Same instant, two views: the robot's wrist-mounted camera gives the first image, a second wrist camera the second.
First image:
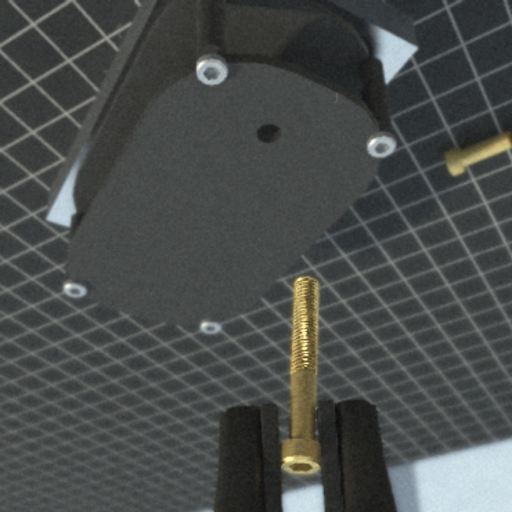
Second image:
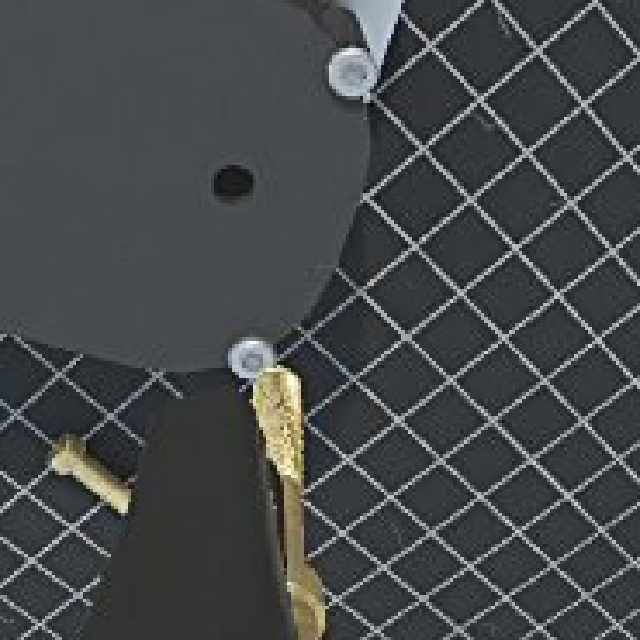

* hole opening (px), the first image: (268, 133)
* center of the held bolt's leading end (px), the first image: (306, 283)
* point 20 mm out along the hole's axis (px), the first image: (273, 219)
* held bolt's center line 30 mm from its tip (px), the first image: (301, 458)
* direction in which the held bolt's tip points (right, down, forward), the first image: [0.06, -0.89, 0.44]
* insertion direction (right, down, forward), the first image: [-0.03, -0.89, 0.45]
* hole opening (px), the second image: (233, 185)
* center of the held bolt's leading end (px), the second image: (277, 387)
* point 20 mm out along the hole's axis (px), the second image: (230, 265)
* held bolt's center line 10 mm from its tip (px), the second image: (275, 447)
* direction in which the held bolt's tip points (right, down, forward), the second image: [0.03, -0.39, 0.92]
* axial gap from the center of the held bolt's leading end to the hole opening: 35.5 mm
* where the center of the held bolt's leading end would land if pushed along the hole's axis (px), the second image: (270, 217)
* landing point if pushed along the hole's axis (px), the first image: (294, 120)
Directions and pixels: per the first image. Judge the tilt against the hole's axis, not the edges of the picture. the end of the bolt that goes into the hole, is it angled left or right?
right
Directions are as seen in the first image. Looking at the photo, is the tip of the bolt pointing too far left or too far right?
It's pointing too far right.
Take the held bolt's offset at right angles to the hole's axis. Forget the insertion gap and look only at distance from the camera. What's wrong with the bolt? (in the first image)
Too close to the camera.
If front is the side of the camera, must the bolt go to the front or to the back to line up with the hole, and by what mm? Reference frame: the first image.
To the back, 2.6 mm.
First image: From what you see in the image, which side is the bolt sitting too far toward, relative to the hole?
The right
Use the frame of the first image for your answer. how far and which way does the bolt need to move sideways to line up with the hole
4.7 mm left
